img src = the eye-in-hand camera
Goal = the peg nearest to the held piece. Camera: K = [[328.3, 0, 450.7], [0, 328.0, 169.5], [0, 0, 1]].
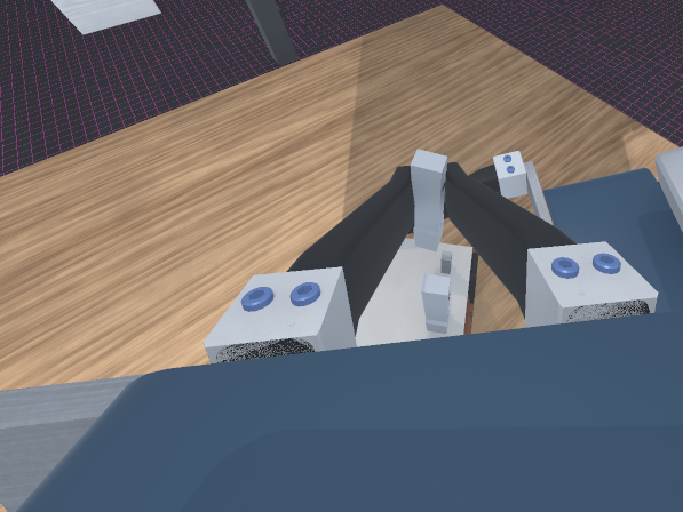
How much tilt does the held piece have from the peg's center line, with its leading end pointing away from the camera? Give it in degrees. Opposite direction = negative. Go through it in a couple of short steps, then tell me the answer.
If it were straight, the held piece would be seen about 26° from end-on
It's seen about 24° from end-on
Its rear end leans 26 - 24 = 2° closer to the camera, so its leading end points farther from the camera
So: 2

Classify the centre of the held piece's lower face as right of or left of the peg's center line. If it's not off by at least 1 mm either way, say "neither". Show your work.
Leading end at (429,238), peg at (446,255)
Gap along the axis ≈ 29.4 mm
Pushed straight on, it lands at (430,260)
Its miss has a component of 15.8 px left
Scale that way ≈ 1.67 px/mm
Offset = 15.8 / 1.67 = 9.5 mm
So: left

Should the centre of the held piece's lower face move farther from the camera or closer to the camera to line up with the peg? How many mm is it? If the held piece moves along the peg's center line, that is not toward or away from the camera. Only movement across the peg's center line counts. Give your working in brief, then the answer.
Leading end at (429,238), peg at (446,255)
Gap along the axis ≈ 29.4 mm
Pushed straight on, it lands at (430,260)
Its miss has a component of 4.1 px closer to the camera
Scale that way ≈ 1.59 px/mm
Offset = 4.1 / 1.59 = 2.6 mm
So: farther, 2.6 mm

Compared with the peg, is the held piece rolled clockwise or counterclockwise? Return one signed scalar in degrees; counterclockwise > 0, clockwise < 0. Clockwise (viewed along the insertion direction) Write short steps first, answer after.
Across its leading end, its midline runs from (418,235) to (439,241)
Matched to the peg, that would run from (417,237) to (440,240)
So it's rolled about 7° clockwise
So: -7

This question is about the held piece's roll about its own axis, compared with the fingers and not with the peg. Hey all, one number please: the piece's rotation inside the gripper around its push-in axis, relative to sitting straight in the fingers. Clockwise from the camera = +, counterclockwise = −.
21°

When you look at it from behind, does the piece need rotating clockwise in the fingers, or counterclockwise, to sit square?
counterclockwise
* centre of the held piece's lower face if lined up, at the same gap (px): (446,233)
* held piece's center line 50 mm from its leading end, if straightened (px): (424,184)
